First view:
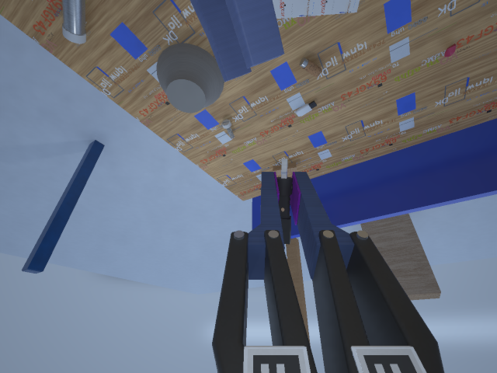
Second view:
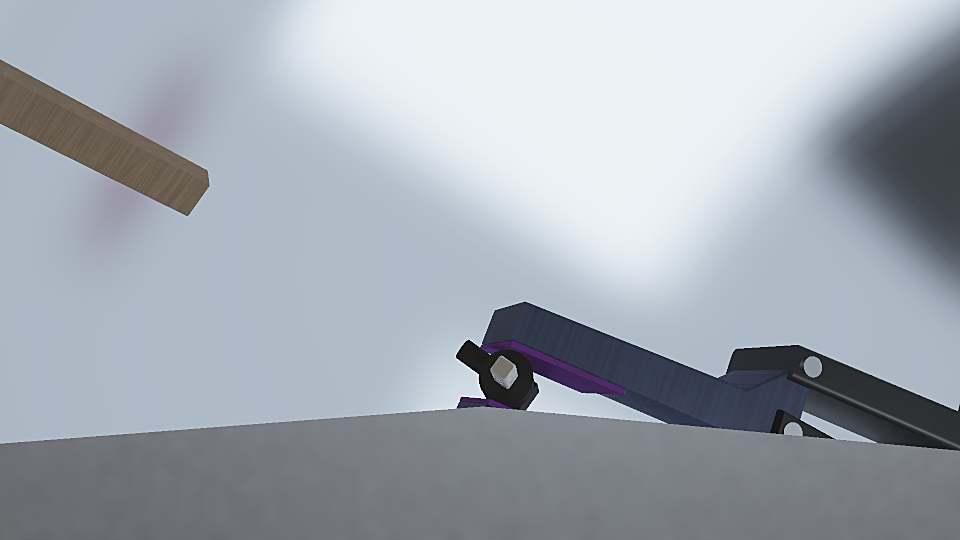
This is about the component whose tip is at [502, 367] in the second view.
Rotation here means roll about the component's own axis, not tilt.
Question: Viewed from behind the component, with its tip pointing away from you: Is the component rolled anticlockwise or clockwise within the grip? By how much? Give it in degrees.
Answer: Anticlockwise, 15.1°
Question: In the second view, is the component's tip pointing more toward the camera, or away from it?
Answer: Toward
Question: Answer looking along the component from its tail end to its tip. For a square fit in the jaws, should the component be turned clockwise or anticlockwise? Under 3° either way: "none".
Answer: Clockwise
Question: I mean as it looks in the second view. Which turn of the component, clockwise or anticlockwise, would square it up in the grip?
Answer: Anticlockwise
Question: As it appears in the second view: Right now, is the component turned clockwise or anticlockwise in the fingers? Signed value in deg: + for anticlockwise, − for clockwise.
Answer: -15.1
